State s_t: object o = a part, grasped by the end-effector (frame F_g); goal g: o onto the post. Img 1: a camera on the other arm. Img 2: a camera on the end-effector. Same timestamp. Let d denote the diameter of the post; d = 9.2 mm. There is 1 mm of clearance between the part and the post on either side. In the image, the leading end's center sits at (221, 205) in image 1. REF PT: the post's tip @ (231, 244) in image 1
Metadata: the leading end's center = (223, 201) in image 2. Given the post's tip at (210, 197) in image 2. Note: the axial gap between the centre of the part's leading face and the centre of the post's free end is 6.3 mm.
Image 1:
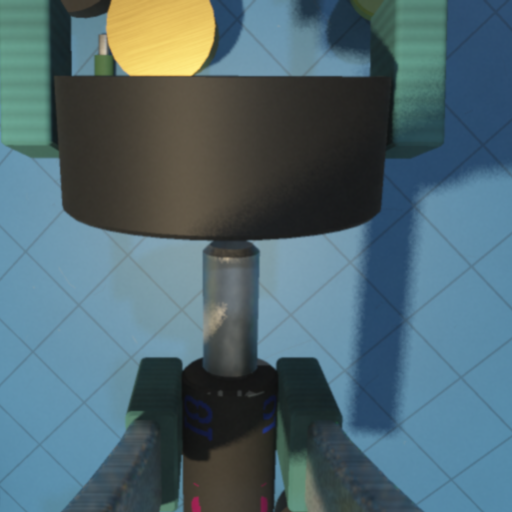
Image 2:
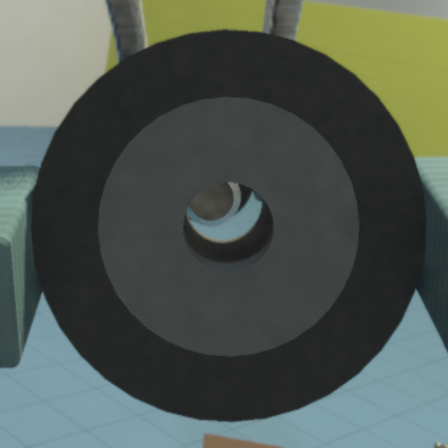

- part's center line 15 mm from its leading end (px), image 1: (222, 107)
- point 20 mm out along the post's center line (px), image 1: (232, 116)
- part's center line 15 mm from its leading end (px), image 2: (227, 220)
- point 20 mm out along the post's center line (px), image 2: (214, 222)
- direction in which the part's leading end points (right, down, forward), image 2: [0.01, -0.04, 1.00]
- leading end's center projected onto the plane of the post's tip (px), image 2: (221, 194)
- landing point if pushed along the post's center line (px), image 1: (220, 244)

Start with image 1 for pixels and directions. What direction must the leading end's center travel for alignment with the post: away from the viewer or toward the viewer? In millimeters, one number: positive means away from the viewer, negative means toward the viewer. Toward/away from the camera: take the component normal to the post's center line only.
0.5

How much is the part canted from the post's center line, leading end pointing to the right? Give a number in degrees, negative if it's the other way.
-0.1

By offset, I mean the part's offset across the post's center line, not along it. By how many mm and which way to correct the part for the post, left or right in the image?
1.7 mm right

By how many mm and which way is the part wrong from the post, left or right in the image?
1.7 mm left

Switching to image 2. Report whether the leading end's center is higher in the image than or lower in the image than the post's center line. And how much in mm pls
higher, 0.5 mm

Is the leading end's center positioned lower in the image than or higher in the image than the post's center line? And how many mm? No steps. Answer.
higher, 0.5 mm

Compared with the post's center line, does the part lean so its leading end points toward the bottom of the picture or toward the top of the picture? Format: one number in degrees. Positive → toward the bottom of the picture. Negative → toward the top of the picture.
0.0
